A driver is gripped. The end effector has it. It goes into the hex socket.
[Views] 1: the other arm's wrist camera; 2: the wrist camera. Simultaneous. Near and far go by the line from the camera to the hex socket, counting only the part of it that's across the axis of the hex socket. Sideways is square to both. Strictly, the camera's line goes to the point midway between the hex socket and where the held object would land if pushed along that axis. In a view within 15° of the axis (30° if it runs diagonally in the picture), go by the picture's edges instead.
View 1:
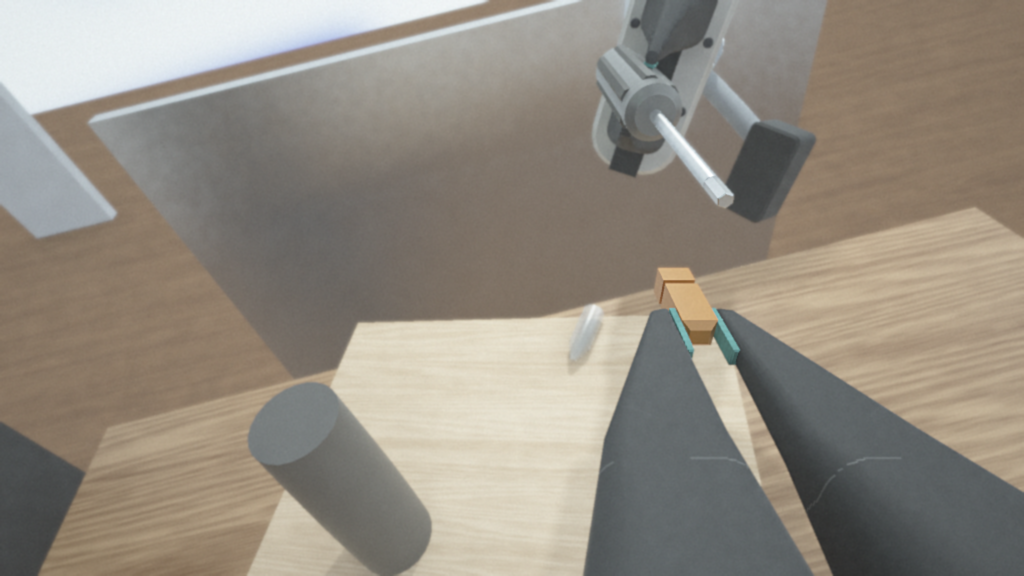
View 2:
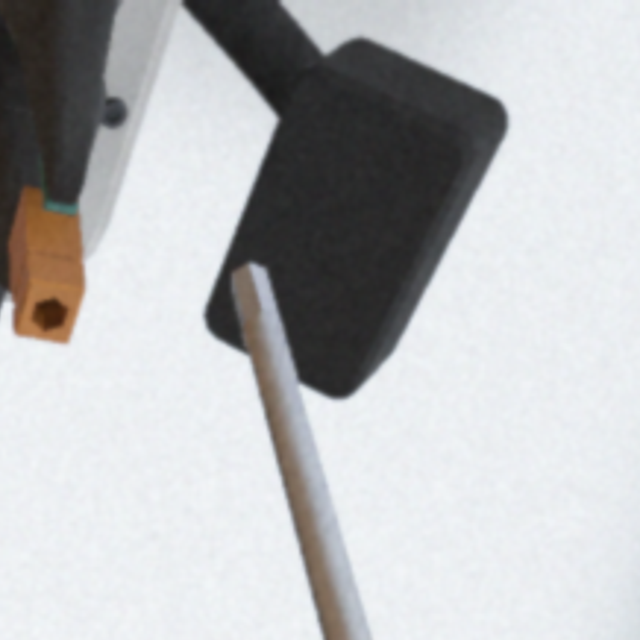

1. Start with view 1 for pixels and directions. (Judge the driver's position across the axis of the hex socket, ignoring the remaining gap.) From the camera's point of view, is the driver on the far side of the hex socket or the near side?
The near side
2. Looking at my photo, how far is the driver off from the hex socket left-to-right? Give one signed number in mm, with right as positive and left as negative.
+20.9 mm
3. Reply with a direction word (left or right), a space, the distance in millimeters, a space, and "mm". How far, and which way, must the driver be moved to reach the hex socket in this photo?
left 20.9 mm
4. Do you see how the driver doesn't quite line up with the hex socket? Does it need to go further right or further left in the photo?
It needs to go further left.
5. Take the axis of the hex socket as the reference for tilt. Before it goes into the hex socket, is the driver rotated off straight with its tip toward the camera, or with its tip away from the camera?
It's rotated with its tip away from the camera.
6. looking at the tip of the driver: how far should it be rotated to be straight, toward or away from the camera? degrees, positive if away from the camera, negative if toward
-2.6°
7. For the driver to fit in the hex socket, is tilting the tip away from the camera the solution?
No
